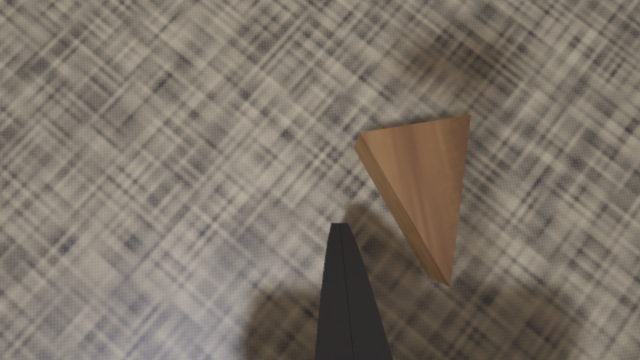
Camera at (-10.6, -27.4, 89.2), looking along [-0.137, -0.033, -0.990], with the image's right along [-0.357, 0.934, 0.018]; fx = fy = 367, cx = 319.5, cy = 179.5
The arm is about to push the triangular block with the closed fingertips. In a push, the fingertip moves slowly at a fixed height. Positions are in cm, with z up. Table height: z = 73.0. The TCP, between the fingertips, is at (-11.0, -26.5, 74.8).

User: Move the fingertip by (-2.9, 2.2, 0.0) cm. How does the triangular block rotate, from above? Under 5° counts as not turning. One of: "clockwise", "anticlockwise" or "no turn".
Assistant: no turn

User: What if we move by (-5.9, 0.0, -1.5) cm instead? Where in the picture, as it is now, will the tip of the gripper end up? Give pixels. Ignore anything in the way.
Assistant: (381, 107)

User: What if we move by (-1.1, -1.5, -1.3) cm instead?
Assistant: (313, 192)

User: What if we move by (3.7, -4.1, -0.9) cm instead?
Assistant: (209, 279)

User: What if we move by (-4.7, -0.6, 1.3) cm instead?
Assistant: (370, 104)
